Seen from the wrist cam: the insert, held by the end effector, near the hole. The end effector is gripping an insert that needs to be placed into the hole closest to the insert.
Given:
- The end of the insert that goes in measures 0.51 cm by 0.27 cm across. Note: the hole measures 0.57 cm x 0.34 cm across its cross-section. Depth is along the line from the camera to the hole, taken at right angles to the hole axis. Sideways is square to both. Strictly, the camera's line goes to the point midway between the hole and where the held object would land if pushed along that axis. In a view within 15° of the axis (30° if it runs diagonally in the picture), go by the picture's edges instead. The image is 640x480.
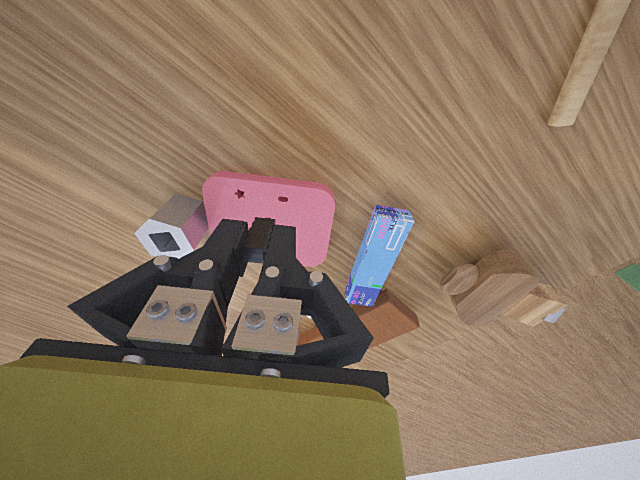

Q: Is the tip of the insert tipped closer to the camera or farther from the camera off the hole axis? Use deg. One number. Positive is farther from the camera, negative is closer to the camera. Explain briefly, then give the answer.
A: Tip at (268, 218)
20 mm back along its center line: (258, 242)
If it were straight, that would be at (259, 243)
The difference has a component of 0.8 px closer to the camera
At about 1.72 px/mm, that's 0.8 / 1.72 = 0.5 mm
Its rear end leans asin(0.5 / 20) = 1° that way, so its tip points farther from the camera
So: 1

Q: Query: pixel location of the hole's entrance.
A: (283, 199)

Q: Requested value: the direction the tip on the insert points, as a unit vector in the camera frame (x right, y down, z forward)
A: [0.04, -0.59, 0.81]

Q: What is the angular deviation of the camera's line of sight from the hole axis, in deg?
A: 30°

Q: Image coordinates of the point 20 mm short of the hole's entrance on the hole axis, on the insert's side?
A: (277, 218)

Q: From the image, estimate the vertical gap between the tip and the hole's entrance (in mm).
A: 22.1 mm

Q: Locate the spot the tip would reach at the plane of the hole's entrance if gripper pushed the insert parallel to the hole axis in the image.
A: (275, 197)

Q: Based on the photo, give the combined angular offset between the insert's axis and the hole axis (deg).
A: 2°
